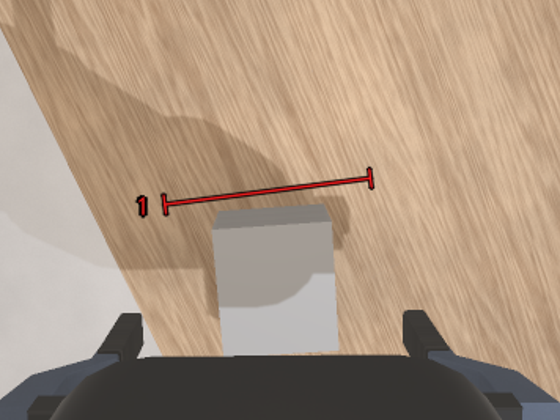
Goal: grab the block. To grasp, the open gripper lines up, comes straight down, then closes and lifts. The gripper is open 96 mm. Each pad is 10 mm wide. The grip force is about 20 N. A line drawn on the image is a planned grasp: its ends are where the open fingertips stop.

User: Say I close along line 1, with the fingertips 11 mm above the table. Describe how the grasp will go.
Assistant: The fingers miss it, and close on air.
